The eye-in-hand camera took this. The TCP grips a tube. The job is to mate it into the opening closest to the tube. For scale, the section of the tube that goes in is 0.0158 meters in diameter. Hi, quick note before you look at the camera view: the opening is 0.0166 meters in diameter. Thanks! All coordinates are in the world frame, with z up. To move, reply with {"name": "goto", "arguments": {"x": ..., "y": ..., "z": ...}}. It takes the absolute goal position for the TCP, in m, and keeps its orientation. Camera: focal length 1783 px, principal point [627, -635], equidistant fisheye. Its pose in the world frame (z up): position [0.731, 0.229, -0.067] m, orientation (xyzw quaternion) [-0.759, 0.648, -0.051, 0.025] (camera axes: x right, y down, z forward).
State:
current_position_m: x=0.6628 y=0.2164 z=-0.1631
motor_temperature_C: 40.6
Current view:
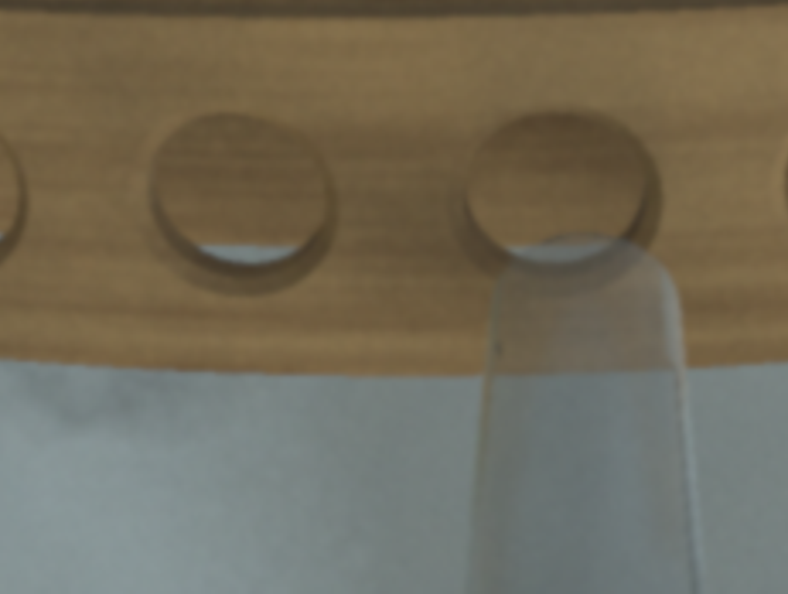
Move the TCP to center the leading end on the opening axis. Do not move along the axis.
{"name": "goto", "arguments": {"x": 0.6681, "y": 0.2197, "z": -0.1631}}

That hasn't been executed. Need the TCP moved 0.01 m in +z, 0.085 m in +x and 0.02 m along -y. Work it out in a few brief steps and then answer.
Now at x=0.6628 y=0.2164 z=-0.1631
Move by x=0.0850 y=-0.0200 z=0.0100
x: 0.6628 + 0.0850 = 0.7478
y: 0.2164 - 0.0200 = 0.1964
z: -0.1631 + 0.0100 = -0.1531
Final answer: {"name": "goto", "arguments": {"x": 0.7478, "y": 0.1964, "z": -0.1531}}
